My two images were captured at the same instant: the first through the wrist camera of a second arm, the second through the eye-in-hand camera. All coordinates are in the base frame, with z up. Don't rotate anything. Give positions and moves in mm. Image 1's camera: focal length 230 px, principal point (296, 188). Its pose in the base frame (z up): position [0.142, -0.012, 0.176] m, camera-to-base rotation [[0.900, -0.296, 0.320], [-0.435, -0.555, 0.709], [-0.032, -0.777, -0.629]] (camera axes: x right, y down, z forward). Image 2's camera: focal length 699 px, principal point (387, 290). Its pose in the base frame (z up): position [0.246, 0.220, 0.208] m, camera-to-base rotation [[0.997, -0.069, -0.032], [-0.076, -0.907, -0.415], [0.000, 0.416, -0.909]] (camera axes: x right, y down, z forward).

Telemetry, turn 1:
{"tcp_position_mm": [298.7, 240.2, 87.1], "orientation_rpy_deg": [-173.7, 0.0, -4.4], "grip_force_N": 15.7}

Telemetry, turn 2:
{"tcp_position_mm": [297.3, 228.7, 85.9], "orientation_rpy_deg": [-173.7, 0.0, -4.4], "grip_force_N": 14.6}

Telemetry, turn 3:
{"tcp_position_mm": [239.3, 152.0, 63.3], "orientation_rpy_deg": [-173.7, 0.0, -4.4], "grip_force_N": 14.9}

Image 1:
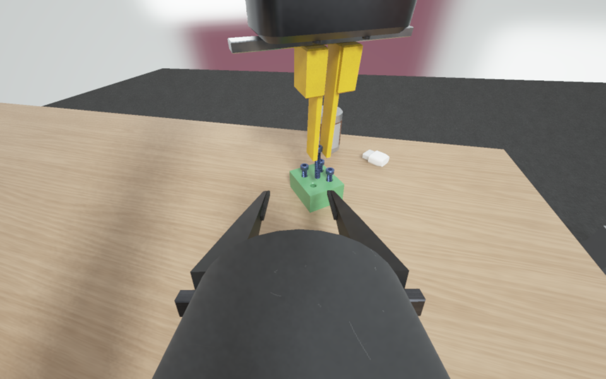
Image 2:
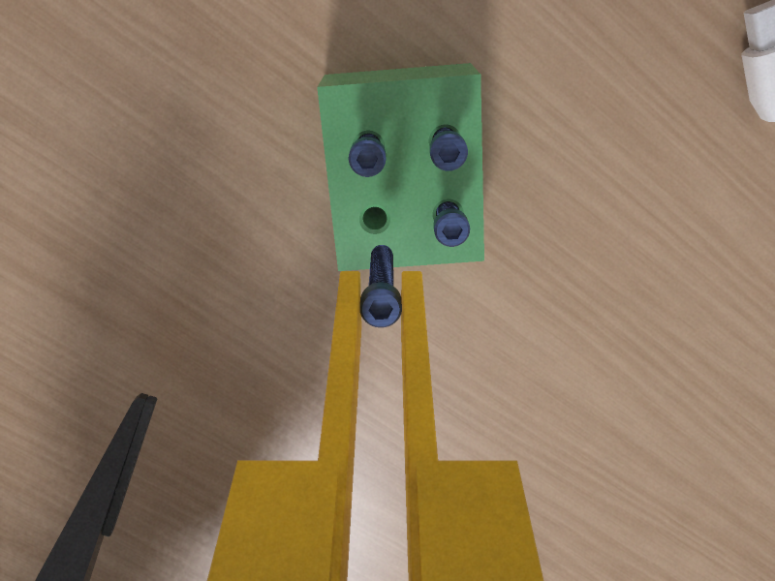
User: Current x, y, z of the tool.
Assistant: [239.3, 152.0, 63.3]

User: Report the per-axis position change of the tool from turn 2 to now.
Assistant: [-58.0, -76.7, -22.6]
